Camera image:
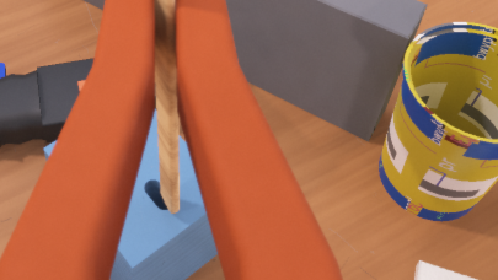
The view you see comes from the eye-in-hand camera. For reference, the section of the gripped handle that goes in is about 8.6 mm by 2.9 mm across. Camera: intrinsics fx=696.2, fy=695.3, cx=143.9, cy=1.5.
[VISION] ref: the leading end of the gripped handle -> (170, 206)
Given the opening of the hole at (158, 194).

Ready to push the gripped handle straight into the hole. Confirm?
Not yet. Twist the gripped handle 11° anticlockwise, as seen from its top. Move the gripped handle 3.3 mm to the left and 4.2 mm further from the camera. Then slide it straight in.

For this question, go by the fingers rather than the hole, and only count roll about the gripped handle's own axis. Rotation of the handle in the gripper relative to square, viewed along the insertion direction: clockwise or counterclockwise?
Counterclockwise

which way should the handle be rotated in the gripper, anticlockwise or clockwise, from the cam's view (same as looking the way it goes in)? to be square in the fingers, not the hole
clockwise
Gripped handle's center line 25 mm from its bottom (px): (168, 164)
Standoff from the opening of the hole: 0.9 mm
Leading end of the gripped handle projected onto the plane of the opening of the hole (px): (170, 207)
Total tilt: 1°
